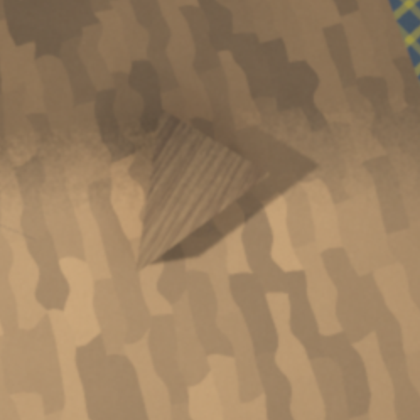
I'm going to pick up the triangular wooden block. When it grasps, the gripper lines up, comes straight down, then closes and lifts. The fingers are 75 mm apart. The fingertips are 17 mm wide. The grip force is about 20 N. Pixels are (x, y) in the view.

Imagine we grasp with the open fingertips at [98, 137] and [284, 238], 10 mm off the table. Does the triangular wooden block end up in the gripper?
Yes.
